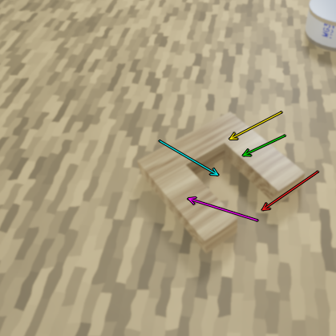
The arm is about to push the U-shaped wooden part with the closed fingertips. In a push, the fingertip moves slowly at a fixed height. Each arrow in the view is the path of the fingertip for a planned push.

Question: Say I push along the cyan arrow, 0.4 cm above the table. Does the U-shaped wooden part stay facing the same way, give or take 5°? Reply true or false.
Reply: true
